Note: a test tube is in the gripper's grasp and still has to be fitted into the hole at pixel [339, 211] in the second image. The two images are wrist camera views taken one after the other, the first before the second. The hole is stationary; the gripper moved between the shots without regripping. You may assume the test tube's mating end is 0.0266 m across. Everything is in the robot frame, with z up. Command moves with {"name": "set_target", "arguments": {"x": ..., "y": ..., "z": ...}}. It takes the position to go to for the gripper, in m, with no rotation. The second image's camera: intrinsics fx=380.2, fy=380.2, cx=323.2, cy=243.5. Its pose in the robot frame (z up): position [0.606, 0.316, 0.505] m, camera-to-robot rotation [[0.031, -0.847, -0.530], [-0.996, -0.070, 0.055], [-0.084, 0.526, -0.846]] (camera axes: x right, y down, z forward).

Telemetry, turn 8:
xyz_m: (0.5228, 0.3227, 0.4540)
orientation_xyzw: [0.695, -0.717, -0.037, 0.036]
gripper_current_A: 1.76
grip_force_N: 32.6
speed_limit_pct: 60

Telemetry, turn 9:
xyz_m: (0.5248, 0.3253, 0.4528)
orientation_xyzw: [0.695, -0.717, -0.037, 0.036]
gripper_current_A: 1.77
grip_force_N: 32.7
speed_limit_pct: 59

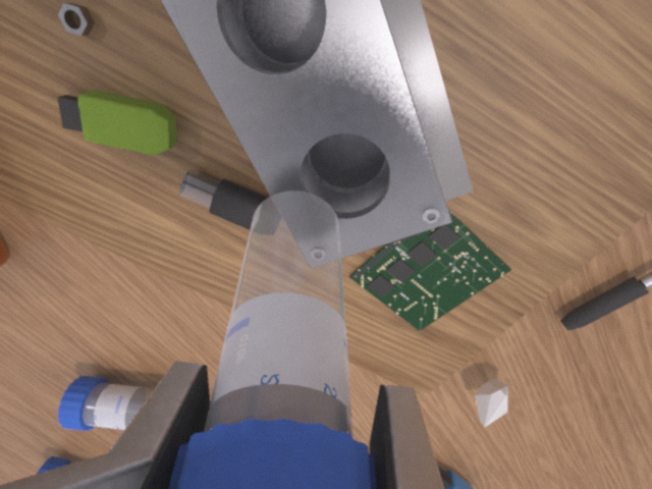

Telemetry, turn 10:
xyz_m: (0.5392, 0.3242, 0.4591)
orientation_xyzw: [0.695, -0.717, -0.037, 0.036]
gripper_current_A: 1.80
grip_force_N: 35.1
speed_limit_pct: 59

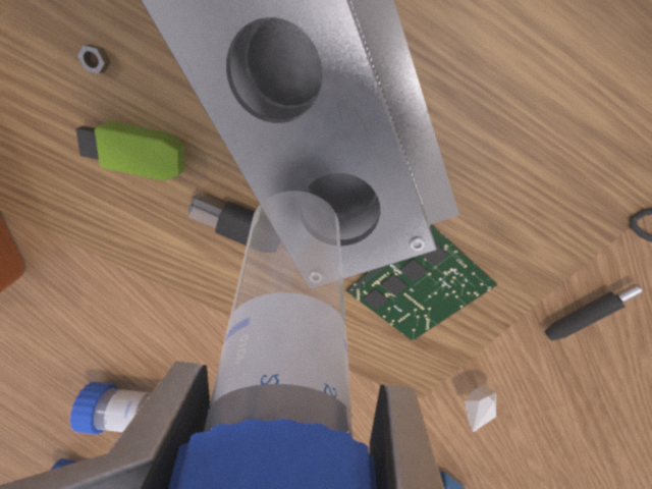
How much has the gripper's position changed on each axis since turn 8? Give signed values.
(0.0164, 0.0015, 0.0051)

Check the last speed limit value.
59%
